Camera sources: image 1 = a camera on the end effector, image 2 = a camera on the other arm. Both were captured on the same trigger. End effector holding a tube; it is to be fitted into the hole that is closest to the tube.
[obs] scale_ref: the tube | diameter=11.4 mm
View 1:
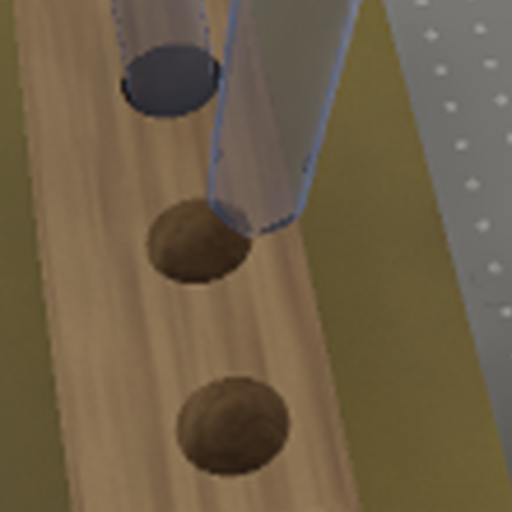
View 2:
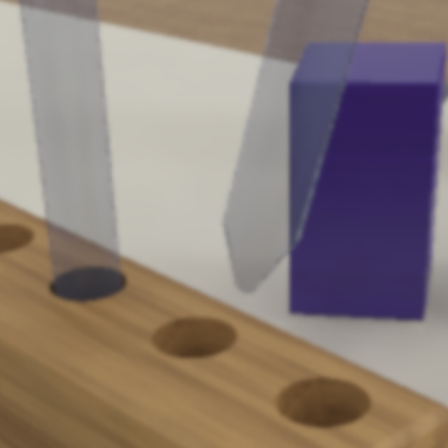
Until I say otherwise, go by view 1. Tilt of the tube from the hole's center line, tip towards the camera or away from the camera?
Away

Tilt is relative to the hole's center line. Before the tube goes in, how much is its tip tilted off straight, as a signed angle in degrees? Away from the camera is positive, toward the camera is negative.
+13°

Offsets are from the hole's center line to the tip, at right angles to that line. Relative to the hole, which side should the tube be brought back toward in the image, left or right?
Left

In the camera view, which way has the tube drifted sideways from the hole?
To the right

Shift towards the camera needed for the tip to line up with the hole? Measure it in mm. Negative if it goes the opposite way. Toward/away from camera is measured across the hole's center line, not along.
-5.0

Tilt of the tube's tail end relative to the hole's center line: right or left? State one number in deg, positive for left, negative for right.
-7

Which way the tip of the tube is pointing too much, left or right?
It points too much to the left.
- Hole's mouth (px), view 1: (199, 240)
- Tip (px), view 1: (250, 225)
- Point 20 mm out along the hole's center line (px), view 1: (180, 138)
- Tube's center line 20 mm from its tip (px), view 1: (264, 150)
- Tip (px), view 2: (245, 288)
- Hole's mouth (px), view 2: (194, 337)
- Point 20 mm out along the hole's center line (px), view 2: (187, 216)
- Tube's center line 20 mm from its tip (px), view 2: (277, 168)
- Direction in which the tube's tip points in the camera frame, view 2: [-0.16, 0.74, 0.65]
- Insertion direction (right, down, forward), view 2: [0.08, 0.82, 0.57]
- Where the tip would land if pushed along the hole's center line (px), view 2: (246, 333)
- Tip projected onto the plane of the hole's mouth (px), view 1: (255, 263)

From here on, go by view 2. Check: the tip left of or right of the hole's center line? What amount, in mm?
8.0 mm right

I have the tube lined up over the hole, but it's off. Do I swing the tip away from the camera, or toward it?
Toward the camera.

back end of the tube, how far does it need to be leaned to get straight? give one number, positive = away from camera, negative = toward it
+5°
